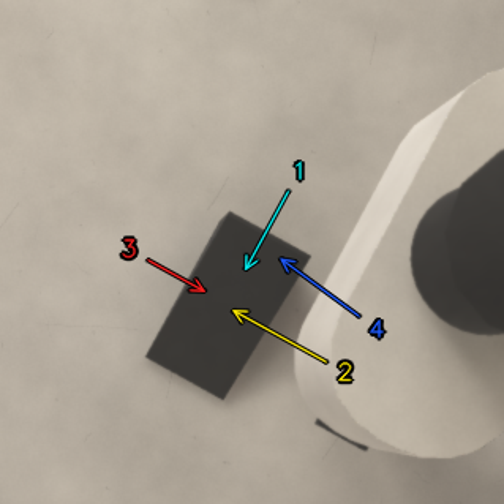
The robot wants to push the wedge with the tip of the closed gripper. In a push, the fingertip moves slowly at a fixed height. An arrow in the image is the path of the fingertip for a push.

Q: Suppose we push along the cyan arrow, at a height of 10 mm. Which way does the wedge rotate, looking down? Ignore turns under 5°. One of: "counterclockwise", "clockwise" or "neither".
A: neither
